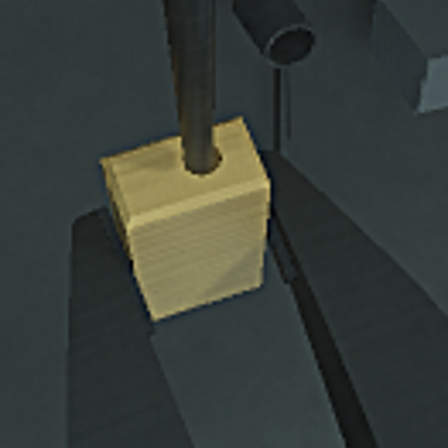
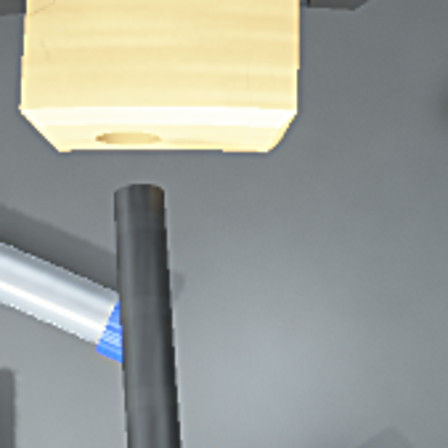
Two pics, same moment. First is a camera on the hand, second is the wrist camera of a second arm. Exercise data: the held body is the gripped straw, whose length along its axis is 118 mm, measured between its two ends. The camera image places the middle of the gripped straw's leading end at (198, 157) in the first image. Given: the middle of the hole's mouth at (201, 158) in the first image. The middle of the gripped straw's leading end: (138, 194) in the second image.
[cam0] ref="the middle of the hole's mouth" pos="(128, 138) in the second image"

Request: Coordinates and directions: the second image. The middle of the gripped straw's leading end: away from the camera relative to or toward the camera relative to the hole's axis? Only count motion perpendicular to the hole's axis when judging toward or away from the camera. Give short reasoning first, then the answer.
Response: The second image: leading end at (138, 194), hole at (128, 138)
The first image: leading end at (198, 157), hole at (201, 158)
Let g be the gap along the axis, d the offset away from the second image's camera, and s the offset to the right in the second image
s ≈ 1.2 mm
In the second image it looks 5.7 mm out along the axis: 0.98 g + 0.21 d = 5.7
In the first image it looks 0.2 mm out along the axis: 0.5 g + 0.85 d - 0.19 s = 0.2
Solving: g = 6.5 mm, d = -3.3 mm
=> Toward
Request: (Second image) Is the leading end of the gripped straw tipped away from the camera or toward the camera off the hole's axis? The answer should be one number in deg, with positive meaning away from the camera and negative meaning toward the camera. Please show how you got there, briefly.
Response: If it were straight, the gripped straw would be seen about 82° from end-on
It's seen about 66° from end-on
Its tail end leans 82 - 66 = 16° toward the camera, so its leading end points away from the camera
=> 16
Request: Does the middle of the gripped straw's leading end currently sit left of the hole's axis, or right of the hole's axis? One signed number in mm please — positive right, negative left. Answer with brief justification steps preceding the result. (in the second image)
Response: Leading end at (138, 194), hole at (128, 138)
Gap along the axis ≈ 6.5 mm
Pushed straight in, it lands at (140, 132)
Its miss has a component of 12.1 px right
Scale that way ≈ 9.72 px/mm
Offset = 12.1 / 9.72 = 1.2 mm
=> 1.2
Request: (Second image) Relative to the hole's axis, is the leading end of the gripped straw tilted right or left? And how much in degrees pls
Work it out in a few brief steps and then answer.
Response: Leading end at (138, 194)
20 mm back along its center line: (150, 387)
If it were straight, that would be at (135, 389)
The difference has a component of 13.4 px right
At about 10.09 px/mm, that's 13.4 / 10.09 = 1.3 mm
Its tail end leans asin(1.3 / 20) = 4° that way, so its leading end points left
=> Left, 4°
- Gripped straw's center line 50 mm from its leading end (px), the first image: (193, 67)
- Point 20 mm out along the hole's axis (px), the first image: (199, 97)
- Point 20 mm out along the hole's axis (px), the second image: (124, 324)
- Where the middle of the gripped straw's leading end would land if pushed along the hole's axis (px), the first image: (199, 175)
